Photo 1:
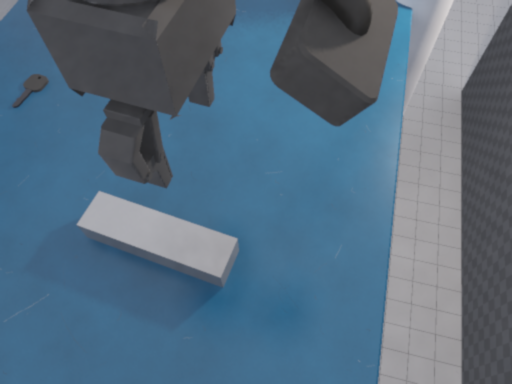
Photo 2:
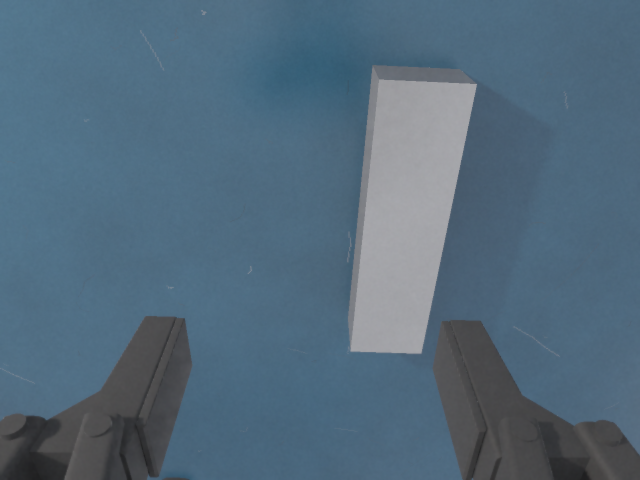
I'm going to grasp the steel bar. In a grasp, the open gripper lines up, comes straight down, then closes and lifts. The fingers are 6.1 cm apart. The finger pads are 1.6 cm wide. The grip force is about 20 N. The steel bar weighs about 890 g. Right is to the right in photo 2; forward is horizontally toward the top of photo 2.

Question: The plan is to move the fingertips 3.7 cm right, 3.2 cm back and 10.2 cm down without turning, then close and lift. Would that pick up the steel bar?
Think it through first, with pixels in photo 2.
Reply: Open fingertips: (329, 240) and (462, 242)
Their height above the table: 1.1 cm
Way in: clear.
The fingers overlap it by 1.4 cm from their tips.
Width at the pads: 3.5 cm
Once gripped, the pads press on it head-on.
Weight: about 890 g
Center of mass: (399, 224), 1.0 cm horizontally from the middle of where it's gripped
The pads can hold that.
Answer: Yes.
